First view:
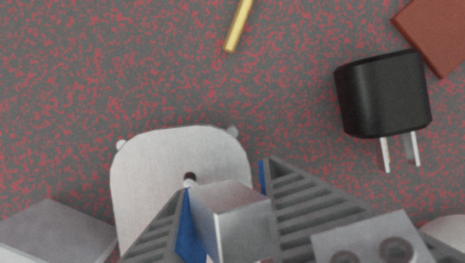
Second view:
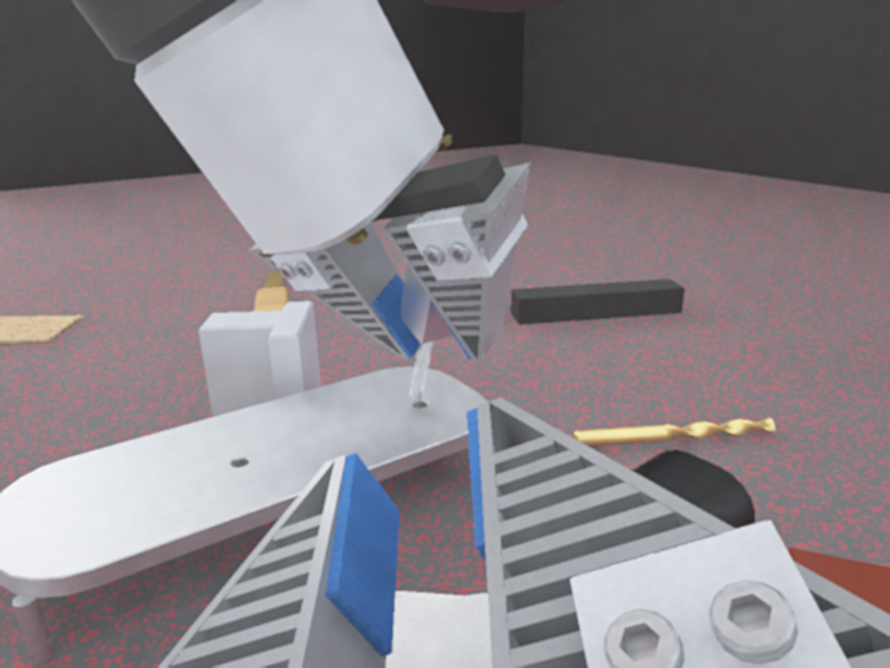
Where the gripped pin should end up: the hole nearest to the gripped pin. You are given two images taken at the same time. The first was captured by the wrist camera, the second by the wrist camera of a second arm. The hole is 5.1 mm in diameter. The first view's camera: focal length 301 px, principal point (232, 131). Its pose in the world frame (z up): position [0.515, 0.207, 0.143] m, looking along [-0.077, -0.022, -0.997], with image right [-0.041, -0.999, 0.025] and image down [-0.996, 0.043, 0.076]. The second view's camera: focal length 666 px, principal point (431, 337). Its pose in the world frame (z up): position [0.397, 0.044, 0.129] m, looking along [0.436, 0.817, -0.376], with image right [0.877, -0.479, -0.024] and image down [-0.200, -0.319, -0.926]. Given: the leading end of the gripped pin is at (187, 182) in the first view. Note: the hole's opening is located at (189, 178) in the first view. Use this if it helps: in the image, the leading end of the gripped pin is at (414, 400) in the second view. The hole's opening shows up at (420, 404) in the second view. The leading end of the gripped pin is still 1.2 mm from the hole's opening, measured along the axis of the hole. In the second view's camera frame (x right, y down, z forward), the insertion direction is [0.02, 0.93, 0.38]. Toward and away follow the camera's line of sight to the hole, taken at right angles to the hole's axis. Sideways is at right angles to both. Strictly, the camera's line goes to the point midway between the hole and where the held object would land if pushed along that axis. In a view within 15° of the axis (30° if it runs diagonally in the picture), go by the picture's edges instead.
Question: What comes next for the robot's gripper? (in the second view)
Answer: Swing the gripped pin's rear end 9° left and 18° to the far side, pivoting on its leading end. Move the gripped pin 1.8 mm right. Then guide it straight in.
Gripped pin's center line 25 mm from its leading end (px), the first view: (205, 198)
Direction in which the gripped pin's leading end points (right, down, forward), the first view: [-0.37, -0.05, 0.93]
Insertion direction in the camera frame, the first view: [-0.03, -0.08, 1.00]
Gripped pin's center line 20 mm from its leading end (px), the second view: (423, 356)
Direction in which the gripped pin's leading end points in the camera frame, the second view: [-0.15, 0.76, 0.64]
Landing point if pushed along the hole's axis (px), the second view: (415, 403)
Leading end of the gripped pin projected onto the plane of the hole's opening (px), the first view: (187, 182)
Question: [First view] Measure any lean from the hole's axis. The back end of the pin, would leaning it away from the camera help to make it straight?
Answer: Yes
